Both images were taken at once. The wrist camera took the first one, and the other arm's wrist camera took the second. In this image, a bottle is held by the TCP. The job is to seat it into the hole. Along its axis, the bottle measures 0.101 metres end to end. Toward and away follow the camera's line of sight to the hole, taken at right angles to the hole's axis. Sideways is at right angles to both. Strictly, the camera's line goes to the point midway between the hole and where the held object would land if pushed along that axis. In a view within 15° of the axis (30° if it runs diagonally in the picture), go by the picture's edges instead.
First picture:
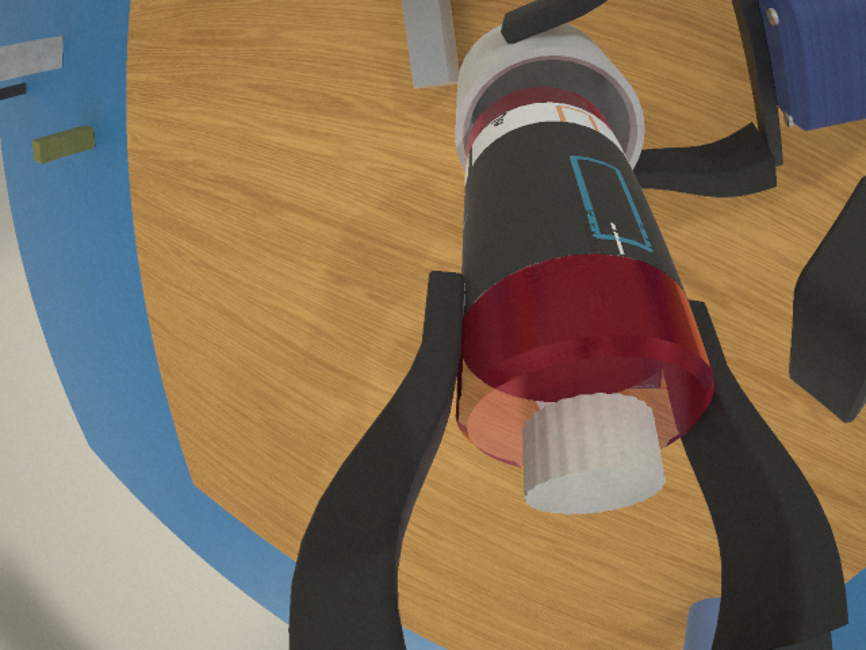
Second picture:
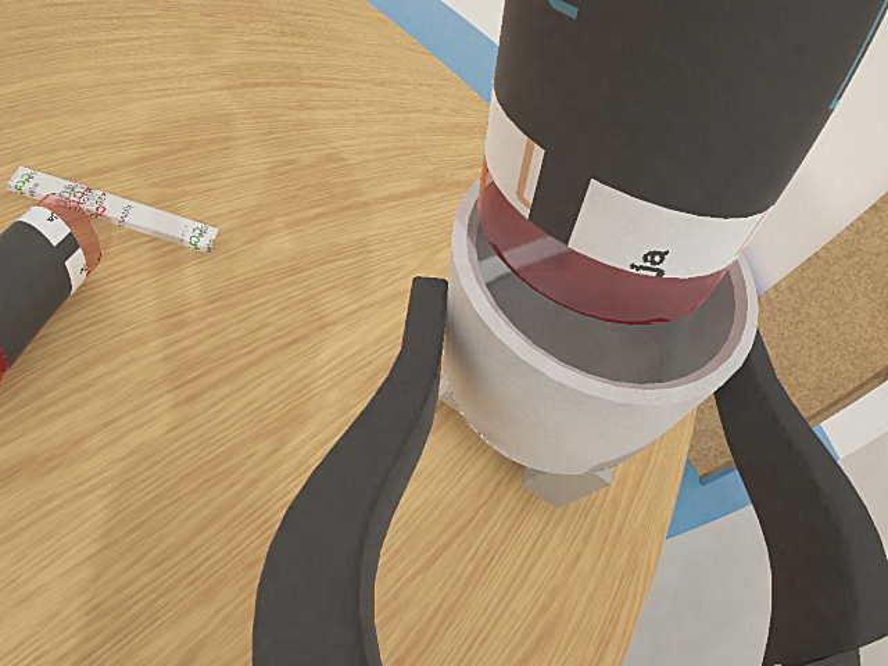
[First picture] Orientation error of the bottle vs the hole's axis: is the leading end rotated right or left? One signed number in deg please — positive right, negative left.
+1
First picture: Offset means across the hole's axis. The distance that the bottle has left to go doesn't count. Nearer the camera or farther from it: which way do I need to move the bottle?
Nearer the camera.
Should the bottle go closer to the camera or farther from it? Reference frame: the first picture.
Closer
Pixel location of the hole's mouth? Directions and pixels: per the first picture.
(552, 139)
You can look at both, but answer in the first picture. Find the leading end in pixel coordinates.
(540, 152)
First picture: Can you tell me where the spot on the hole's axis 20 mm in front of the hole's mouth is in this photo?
(563, 173)
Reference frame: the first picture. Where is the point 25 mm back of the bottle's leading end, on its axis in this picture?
(551, 199)
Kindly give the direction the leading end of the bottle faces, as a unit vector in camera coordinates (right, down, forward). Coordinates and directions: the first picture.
[0.05, -0.78, 0.63]
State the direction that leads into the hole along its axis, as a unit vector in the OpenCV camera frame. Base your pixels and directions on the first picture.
[0.04, -0.77, 0.63]
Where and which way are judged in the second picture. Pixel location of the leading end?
(601, 225)
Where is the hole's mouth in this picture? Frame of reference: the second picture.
(618, 249)
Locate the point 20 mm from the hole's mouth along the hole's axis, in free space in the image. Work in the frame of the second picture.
(659, 161)
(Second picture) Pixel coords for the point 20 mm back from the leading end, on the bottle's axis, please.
(637, 134)
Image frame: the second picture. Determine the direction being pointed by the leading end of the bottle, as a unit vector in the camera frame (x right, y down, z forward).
[-0.07, 0.53, 0.85]
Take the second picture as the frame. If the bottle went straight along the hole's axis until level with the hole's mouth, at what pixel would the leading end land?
(600, 227)
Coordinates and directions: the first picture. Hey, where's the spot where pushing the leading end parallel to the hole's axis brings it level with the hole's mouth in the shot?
(540, 152)
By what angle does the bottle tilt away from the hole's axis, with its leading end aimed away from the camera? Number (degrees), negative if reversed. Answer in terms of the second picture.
-1
